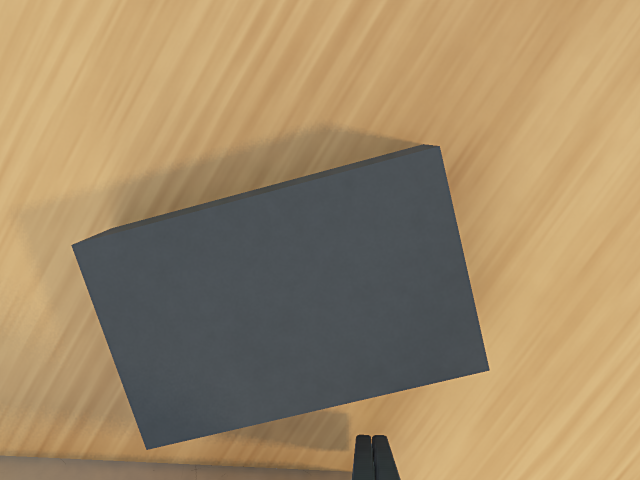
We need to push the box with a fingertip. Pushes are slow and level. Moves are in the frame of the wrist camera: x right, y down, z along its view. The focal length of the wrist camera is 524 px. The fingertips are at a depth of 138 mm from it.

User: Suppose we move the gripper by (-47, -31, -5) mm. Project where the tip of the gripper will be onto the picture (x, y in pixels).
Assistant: (188, 340)

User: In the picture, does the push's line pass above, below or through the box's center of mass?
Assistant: Below it

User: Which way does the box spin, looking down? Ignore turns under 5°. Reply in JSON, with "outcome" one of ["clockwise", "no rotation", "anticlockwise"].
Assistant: {"outcome": "clockwise"}
